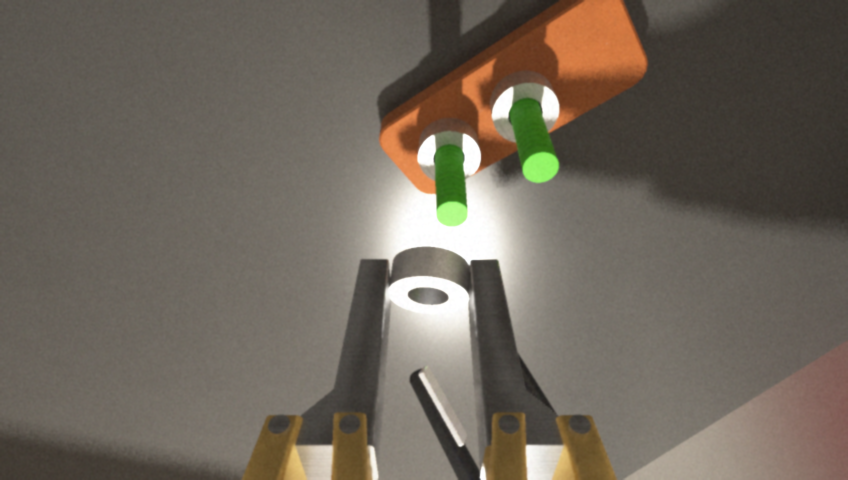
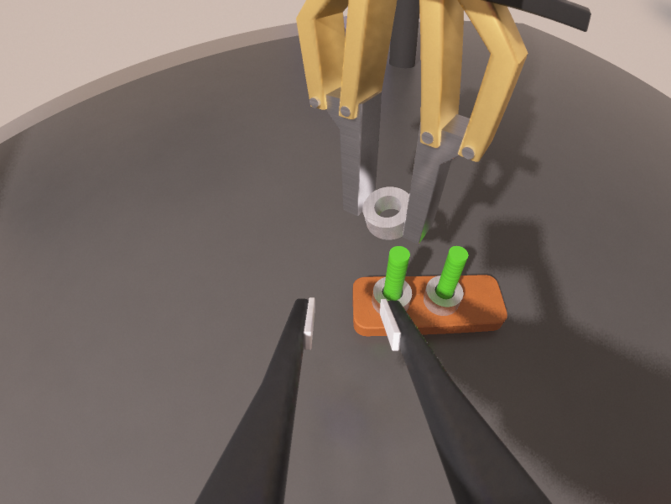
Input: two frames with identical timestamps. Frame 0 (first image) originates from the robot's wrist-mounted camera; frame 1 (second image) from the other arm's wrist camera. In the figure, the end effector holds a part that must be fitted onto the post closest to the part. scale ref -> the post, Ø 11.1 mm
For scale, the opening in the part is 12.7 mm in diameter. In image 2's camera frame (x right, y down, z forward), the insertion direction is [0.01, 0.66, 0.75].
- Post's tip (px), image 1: [452, 214]
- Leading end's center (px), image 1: [431, 265]
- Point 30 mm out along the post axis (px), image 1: [455, 278]
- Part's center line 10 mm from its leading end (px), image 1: [428, 294]
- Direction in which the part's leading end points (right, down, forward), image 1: [0.08, -0.85, 0.52]
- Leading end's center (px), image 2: [390, 219]
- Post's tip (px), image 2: [399, 253]
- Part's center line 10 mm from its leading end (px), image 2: [387, 207]
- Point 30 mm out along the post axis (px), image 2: [407, 211]
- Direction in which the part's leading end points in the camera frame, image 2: [0.24, 0.50, 0.83]
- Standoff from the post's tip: 22.5 mm
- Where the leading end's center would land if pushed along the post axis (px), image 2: [386, 250]
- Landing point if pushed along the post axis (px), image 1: [430, 219]

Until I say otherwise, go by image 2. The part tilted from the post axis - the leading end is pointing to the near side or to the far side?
Far side

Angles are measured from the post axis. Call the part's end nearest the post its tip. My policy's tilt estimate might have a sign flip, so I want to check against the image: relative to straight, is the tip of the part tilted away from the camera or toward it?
The tip is tilted away from the camera.

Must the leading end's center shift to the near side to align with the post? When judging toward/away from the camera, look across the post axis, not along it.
Yes

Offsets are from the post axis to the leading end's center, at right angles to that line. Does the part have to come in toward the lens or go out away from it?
in

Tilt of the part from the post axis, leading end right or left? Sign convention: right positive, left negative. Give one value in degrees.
10

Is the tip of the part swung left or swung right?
It's swung right.
